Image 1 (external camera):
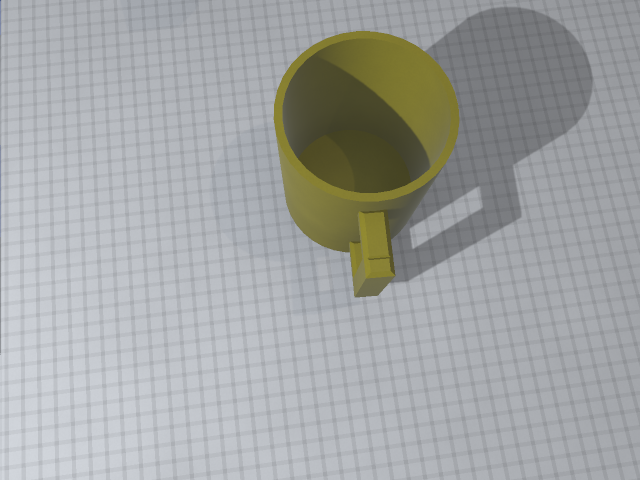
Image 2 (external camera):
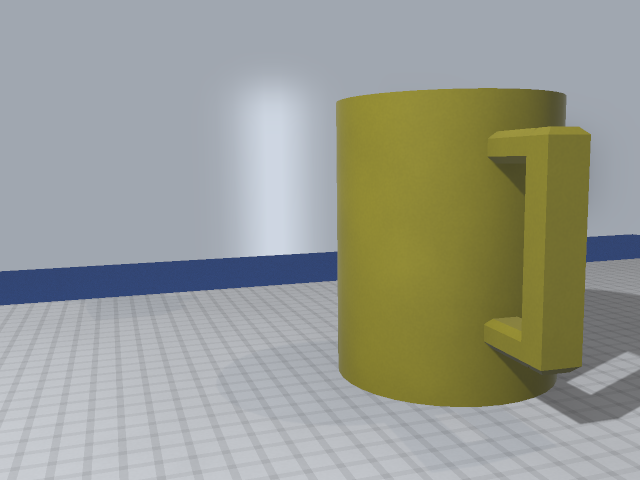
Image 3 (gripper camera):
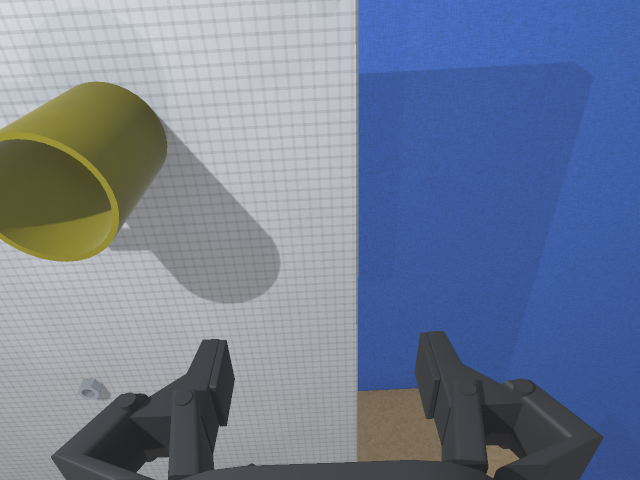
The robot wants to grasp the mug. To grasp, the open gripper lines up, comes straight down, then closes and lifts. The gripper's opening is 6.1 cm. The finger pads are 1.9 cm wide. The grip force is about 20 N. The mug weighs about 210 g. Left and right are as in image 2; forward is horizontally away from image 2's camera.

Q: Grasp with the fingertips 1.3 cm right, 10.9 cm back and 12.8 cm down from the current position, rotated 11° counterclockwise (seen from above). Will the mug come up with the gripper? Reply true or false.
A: true
